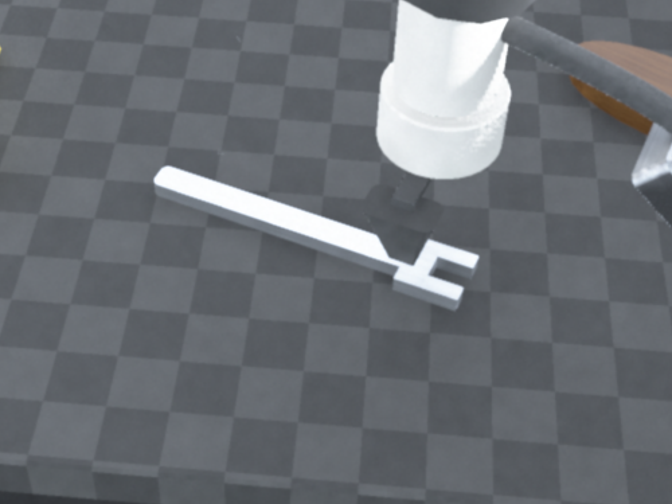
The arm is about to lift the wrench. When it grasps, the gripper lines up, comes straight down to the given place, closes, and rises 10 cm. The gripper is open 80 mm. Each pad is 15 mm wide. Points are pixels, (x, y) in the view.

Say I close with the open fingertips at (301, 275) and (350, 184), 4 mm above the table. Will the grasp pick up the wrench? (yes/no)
yes
